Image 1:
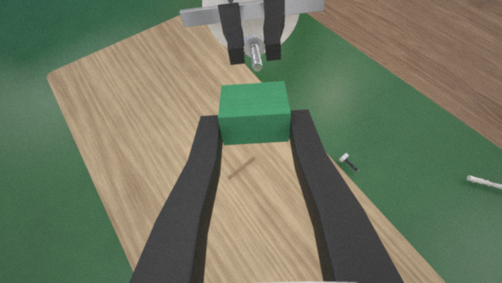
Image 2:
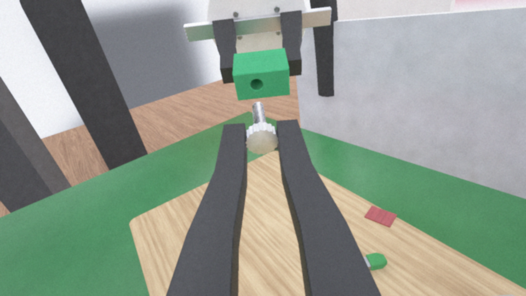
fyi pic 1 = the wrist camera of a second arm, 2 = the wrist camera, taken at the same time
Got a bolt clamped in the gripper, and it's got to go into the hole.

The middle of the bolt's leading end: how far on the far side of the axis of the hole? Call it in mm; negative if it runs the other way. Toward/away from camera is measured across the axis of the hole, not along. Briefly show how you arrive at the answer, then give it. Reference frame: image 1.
Image 1: tip at (257, 67), hole at (259, 95)
Image 2: tip at (257, 106), hole at (256, 84)
Let g be the gap along the axis, d the offset away from image 1's camera, and s the offset to the right in image 1
s ≈ -0.2 mm
In image 1 it looks 16.2 mm out along the axis: 0.59 g - 0.81 d = 16.2
In image 2 it looks 10.7 mm out along the axis: 0.53 g + 0.85 d + 0.05 s = 10.7
Solving: g = 24.1 mm, d = -2.4 mm
Answer: -2.4

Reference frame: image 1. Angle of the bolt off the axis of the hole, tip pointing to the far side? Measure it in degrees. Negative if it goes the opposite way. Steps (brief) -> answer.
Tip at (257, 67)
20 mm back along its center line: (254, 49)
If it were straight, that would be at (256, 50)
The difference has a component of 1.2 px to the near side
At about 1.49 px/mm, that's 1.2 / 1.49 = 0.8 mm
Its tail end leans asin(0.8 / 20) = 2° that way, so its tip points to the far side
Answer: +2
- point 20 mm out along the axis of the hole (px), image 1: (258, 74)
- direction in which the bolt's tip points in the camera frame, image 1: [0.08, 0.75, -0.65]
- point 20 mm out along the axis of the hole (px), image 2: (257, 105)
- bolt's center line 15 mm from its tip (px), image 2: (260, 124)
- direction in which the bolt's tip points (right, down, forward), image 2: [-0.10, -0.69, 0.72]
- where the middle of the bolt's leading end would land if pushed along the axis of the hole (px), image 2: (256, 81)
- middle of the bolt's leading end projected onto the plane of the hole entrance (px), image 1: (259, 91)
